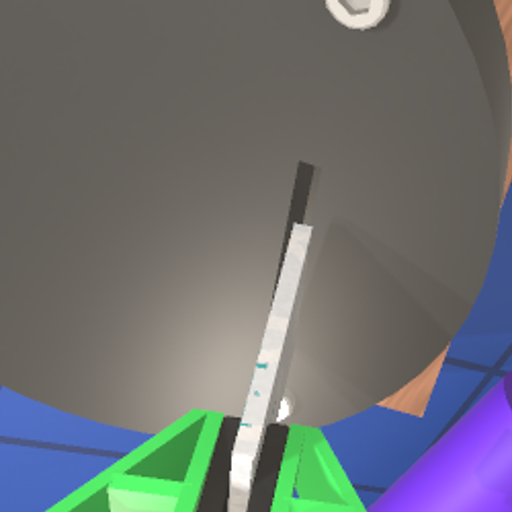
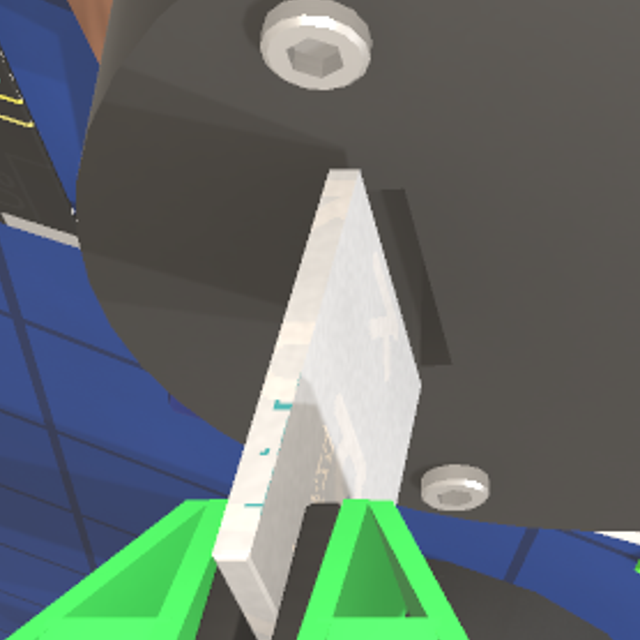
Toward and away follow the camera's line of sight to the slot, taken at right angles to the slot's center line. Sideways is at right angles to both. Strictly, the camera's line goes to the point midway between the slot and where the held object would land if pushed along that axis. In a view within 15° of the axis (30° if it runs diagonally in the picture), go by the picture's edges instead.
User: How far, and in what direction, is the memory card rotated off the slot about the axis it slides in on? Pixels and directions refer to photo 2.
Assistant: 2 degrees counterclockwise
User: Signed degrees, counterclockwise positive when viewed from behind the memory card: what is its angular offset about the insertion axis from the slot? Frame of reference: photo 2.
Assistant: +2
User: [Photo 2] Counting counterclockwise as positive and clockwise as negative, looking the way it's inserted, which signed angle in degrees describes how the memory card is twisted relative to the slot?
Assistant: 2°
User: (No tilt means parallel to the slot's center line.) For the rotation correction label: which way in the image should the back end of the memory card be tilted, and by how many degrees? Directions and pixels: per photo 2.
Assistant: Right, 8°
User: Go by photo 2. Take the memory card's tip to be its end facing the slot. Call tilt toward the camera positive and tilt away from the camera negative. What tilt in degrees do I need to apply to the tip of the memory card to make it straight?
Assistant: +7°
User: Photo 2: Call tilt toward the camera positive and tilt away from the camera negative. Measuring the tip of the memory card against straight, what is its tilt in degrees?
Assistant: -7°
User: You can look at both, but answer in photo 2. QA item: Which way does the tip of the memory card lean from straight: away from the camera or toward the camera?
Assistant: The tip leans 7° away from the camera.
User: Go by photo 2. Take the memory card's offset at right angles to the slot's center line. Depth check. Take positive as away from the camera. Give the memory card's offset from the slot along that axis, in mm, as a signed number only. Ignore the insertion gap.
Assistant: -4.2
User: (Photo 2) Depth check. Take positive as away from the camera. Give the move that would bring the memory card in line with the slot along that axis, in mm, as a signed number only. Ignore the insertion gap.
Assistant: +4.2
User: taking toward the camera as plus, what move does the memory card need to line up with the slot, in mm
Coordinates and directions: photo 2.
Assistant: -4.2 mm
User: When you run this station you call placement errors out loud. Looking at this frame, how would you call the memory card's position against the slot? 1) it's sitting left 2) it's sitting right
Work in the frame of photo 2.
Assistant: 1
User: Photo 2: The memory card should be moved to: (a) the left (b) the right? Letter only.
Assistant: b
